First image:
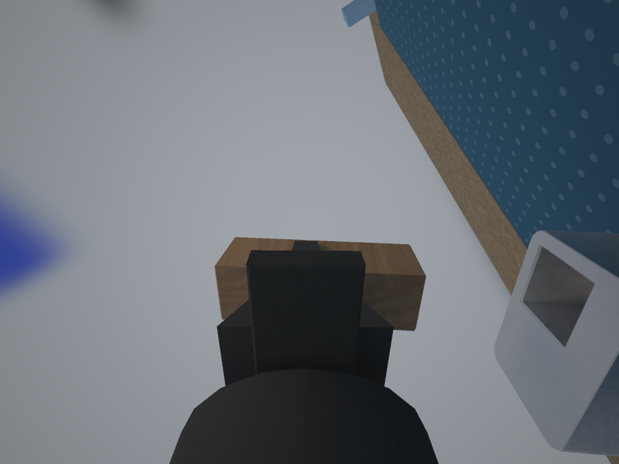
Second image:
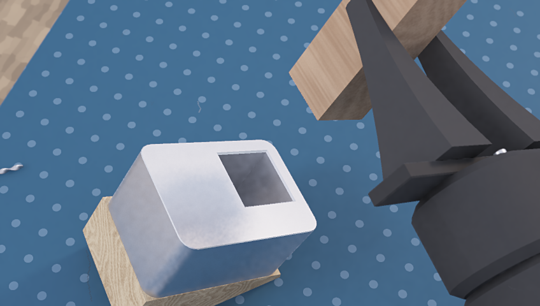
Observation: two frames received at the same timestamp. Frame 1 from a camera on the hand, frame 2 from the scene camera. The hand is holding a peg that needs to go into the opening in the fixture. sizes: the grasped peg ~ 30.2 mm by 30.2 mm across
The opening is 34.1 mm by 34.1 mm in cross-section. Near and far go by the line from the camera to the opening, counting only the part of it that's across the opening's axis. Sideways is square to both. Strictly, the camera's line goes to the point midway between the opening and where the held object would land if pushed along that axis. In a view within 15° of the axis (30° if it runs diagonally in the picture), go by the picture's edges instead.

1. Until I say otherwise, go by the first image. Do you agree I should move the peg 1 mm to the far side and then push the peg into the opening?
Yes. It's already straight, so go ahead.

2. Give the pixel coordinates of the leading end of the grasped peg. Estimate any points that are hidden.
(413, 285)

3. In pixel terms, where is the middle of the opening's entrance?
(550, 293)

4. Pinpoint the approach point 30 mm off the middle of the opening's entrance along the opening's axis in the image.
(486, 290)

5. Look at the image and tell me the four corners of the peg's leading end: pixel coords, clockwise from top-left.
(410, 246), (426, 276), (415, 328), (403, 292)

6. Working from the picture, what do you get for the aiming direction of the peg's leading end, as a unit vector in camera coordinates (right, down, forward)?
[1.00, 0.04, -0.06]

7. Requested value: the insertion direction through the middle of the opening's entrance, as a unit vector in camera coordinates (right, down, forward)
[1.00, 0.04, -0.07]

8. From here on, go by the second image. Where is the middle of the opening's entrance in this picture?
(256, 177)

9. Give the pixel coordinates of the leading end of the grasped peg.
(324, 97)

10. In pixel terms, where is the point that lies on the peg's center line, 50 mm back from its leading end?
(385, 22)

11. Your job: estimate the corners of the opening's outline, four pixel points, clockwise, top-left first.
(218, 153), (266, 151), (293, 200), (245, 205)

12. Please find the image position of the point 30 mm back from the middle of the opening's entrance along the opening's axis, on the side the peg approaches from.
(284, 141)

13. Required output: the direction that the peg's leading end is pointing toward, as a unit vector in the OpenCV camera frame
[-0.49, 0.62, 0.61]

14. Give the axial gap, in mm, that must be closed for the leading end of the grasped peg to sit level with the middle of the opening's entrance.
65 mm

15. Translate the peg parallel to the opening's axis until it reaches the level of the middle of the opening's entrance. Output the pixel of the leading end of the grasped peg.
(259, 178)

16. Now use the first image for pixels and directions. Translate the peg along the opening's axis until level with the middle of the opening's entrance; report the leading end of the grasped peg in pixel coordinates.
(553, 293)
